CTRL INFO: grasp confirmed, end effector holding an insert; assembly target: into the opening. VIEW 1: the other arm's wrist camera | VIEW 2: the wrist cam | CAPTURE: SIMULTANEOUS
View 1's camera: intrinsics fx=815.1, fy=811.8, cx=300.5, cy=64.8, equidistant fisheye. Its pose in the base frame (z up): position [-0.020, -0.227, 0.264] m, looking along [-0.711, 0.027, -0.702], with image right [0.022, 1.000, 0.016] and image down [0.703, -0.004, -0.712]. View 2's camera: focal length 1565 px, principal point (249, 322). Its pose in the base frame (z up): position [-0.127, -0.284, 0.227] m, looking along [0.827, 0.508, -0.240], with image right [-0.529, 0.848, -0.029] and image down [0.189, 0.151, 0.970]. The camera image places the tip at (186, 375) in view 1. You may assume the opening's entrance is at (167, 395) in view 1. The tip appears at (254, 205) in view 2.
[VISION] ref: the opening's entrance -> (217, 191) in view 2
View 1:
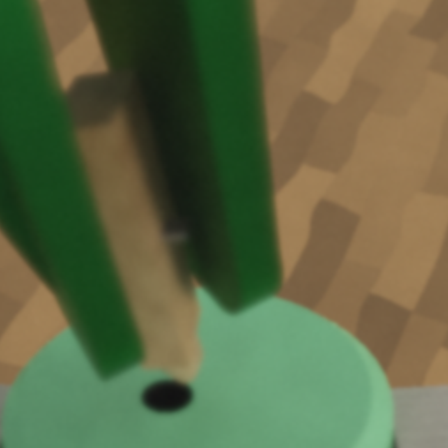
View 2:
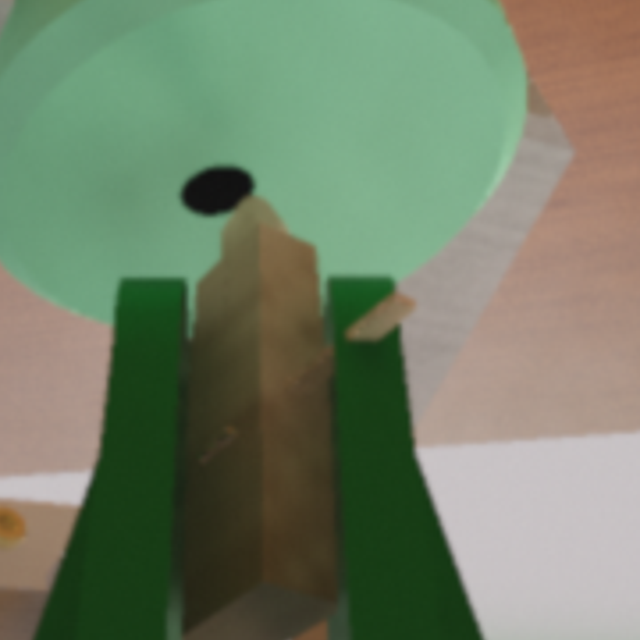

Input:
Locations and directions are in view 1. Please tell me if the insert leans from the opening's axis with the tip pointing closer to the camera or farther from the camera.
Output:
Farther

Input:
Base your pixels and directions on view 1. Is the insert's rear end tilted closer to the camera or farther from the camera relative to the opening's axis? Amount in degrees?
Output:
4° closer

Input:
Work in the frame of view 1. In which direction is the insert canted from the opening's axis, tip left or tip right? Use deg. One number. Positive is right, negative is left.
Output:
10

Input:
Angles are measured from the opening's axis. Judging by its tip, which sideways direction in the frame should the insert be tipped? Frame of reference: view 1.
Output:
Left

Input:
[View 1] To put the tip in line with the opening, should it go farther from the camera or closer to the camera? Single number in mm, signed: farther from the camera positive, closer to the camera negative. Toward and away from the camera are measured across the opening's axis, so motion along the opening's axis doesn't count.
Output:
-1

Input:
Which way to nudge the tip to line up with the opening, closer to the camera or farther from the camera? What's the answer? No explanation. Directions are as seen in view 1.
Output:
Closer

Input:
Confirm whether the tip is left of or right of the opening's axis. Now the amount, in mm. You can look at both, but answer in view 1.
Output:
2 mm right

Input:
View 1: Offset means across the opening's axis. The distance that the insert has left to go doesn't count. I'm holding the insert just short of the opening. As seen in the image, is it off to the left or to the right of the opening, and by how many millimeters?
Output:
To the right, 2 mm
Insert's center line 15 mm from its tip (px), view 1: (139, 244)
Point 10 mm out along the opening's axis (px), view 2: (248, 318)
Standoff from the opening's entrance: 2 mm
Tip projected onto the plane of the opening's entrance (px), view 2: (249, 186)
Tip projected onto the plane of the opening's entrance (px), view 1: (187, 388)
